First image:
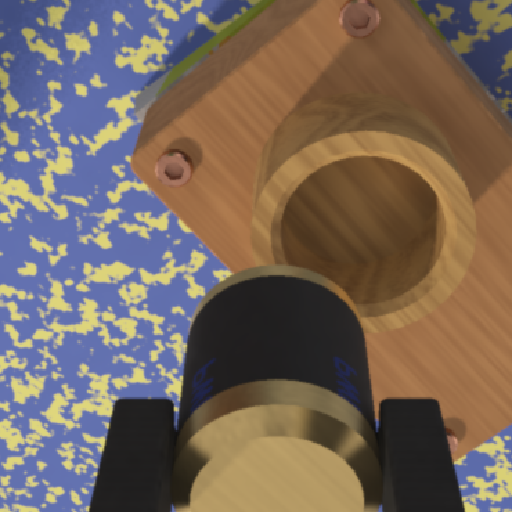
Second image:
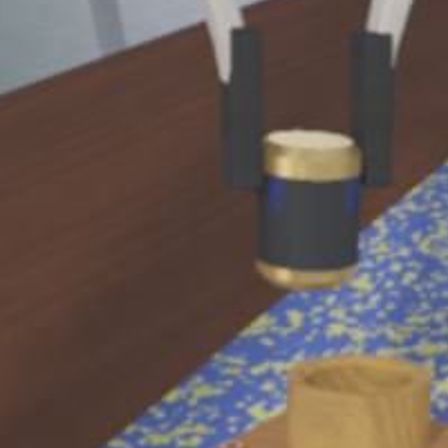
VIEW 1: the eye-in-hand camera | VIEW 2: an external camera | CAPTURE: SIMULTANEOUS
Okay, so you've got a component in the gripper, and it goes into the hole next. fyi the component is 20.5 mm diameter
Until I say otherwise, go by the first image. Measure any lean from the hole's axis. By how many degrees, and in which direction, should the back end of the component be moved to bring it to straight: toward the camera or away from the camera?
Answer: 3.4°, toward the camera
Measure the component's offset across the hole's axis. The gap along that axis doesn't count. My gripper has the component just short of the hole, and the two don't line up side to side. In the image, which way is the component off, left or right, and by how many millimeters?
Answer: Left, 12.0 mm
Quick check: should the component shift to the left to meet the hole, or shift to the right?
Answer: It should shift to the right.
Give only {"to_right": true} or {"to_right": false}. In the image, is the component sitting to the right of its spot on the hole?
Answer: {"to_right": false}
